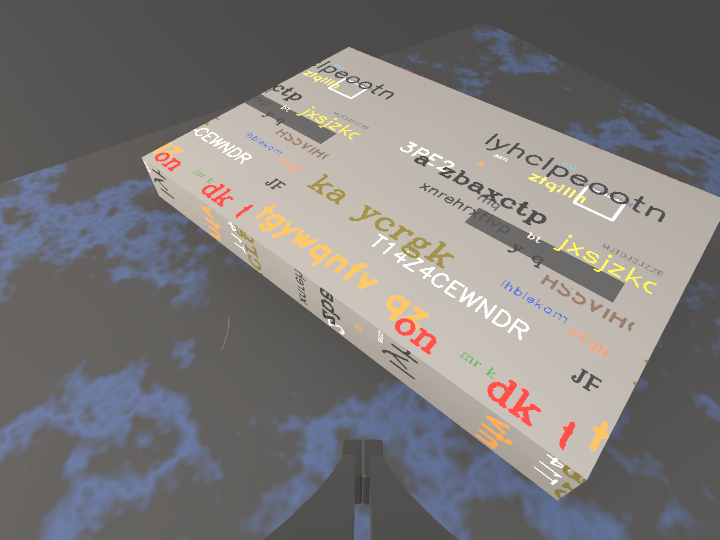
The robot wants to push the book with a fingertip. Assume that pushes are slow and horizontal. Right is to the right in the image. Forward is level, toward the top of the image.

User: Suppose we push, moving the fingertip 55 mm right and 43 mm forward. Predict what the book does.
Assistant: It slides, and turns counterclockwise by about 15° (seen from above).
